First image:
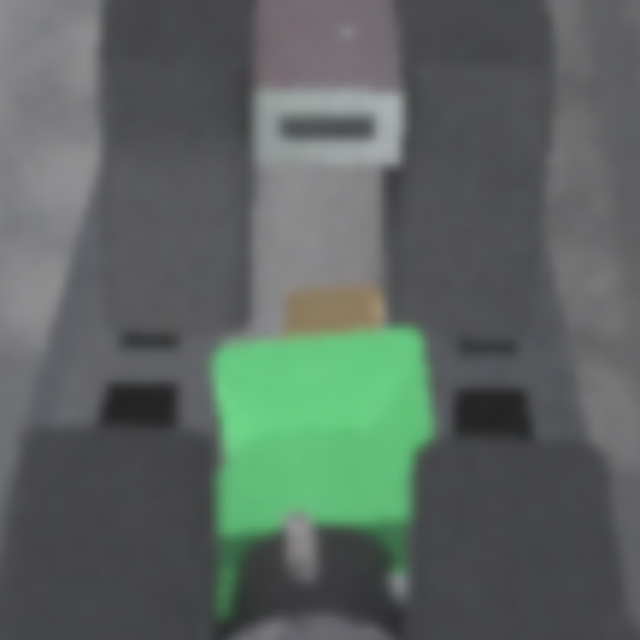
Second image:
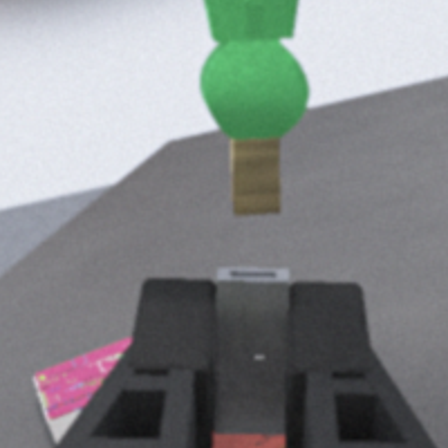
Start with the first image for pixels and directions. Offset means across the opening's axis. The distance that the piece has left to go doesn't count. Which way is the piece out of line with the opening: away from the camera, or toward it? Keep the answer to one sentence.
It is out of line away from the camera.

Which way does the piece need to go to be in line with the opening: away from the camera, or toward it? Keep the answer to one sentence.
It needs to go toward the camera.

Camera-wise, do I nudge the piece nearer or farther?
nearer

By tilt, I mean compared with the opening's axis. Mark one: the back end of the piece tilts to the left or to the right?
left

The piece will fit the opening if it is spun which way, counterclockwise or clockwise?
clockwise
